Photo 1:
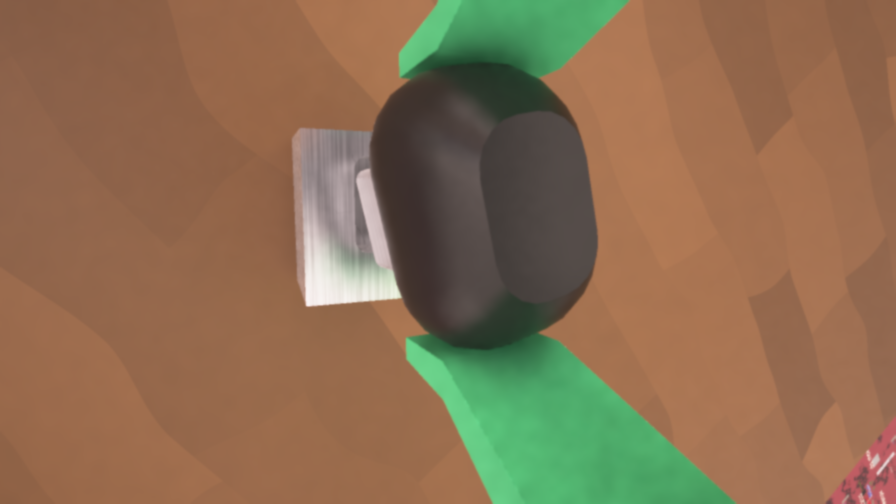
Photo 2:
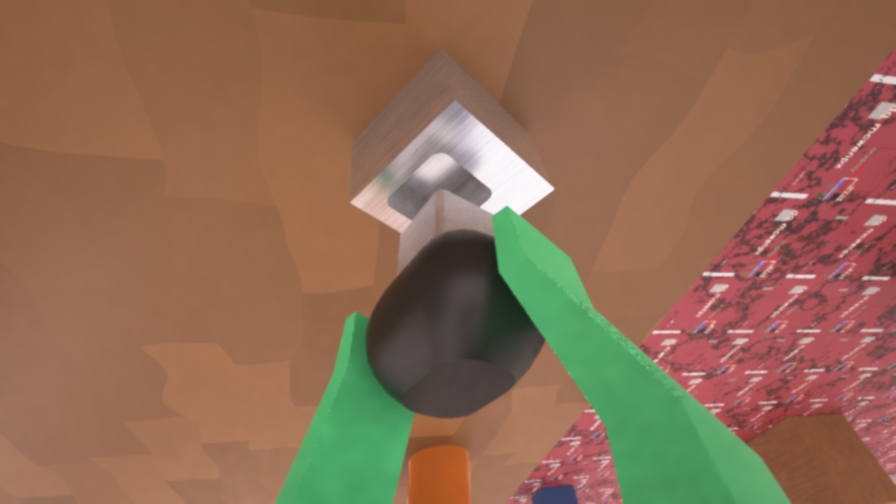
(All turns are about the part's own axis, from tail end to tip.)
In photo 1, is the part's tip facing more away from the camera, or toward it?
away

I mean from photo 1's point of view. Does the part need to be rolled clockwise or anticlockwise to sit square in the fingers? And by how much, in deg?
12 deg clockwise
